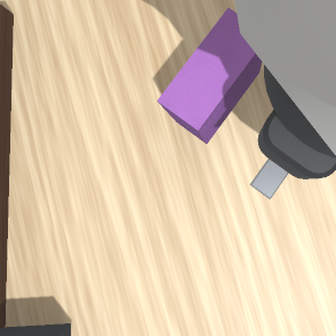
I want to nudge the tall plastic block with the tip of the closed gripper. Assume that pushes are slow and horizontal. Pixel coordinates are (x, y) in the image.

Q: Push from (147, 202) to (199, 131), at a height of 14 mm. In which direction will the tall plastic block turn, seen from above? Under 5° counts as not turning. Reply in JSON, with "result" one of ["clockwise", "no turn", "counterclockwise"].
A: {"result": "no turn"}
